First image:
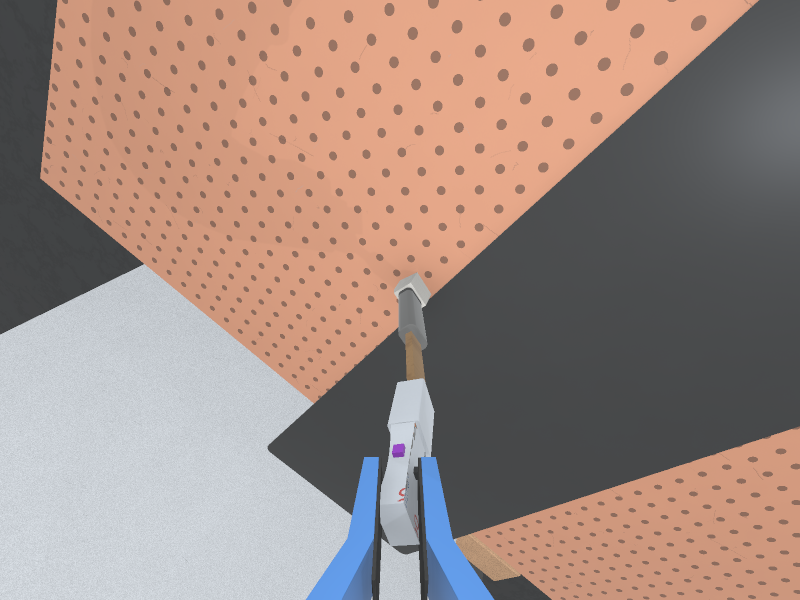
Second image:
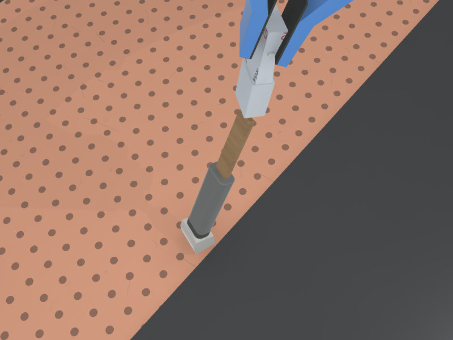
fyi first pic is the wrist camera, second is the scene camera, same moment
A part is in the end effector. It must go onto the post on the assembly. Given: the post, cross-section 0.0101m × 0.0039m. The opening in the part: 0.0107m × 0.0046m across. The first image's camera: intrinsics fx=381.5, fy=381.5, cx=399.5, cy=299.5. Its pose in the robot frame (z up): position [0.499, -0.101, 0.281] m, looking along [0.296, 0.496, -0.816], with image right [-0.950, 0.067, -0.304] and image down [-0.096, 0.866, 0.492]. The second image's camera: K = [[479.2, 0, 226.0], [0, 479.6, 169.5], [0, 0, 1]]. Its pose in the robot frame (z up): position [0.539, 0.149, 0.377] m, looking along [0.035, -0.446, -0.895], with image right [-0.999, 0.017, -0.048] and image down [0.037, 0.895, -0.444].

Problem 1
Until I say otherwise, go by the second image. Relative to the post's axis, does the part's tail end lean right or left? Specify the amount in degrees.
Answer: left, 6 deg

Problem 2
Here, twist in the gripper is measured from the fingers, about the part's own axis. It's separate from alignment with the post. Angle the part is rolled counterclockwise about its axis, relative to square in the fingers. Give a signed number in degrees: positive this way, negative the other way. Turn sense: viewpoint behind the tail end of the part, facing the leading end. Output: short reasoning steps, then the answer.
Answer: Across its leading end, its midline runs from [239, 105] to [260, 102]
Square in the fingers, that would run from [238, 103] to [260, 105]
So it's rolled about 16° counterclockwise
=> 16

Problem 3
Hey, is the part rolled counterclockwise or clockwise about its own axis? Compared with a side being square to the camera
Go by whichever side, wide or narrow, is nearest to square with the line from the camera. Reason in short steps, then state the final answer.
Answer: Across its leading end, its midline runs from [239, 105] to [260, 102]
Square to the camera, that would run from [239, 101] to [260, 106]
So it's rolled about 28° counterclockwise
=> counterclockwise

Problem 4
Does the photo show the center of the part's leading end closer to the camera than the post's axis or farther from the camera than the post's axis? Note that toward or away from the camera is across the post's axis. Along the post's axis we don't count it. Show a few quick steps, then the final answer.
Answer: The second image: leading end at [249, 104], post at [247, 115]
The first image: leading end at [415, 397], post at [417, 390]
Let g be the gap along the axis, d the offset away from the second image's camera, and s the offset to the right in the second image
s ≈ -1.2 mm
In the second image it looks 5.6 mm out along the axis: 0.73 g + 0.68 d = 5.6
In the first image it looks 2.5 mm out along the axis: 0.54 g - 0.77 d + 0.33 s = 2.5
Solving: g = 6.8 mm, d = 1.0 mm
=> farther

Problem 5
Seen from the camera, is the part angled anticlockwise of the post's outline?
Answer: No

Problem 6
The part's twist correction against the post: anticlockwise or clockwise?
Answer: The twist correction is anticlockwise.

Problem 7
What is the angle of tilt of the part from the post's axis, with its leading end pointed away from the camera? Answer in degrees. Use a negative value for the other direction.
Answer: 7

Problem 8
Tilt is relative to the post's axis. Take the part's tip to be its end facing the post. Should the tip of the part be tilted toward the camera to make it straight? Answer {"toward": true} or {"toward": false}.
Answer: {"toward": true}
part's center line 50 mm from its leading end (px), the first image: [399, 508]
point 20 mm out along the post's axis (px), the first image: [419, 420]
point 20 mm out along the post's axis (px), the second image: [259, 87]
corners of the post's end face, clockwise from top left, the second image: [239, 109], [245, 107], [255, 120], [249, 122]
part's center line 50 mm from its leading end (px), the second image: [269, 27]
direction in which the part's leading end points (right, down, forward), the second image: [-0.13, 0.53, 0.83]
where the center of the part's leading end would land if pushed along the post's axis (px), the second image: [245, 113]
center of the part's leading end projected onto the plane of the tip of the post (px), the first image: [415, 388]
